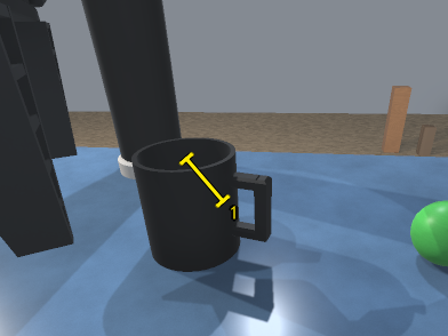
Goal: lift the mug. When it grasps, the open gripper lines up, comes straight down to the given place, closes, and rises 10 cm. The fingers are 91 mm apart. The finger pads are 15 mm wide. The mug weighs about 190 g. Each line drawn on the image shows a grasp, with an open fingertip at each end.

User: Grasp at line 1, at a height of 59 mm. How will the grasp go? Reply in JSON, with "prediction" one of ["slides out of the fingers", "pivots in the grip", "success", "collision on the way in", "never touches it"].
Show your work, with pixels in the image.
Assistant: Open fingertips: (186, 158) and (222, 201)
Way in: clear.
The fingers overlap it by 22 mm from their tips.
Width at the pads: 73 mm
Once gripped, the pads press on it head-on.
Weight: about 190 g
Center of mass: (198, 208), 8 mm horizontally from the middle of where it's gripped
The pads can hold that.
Answer: {"prediction": "success"}
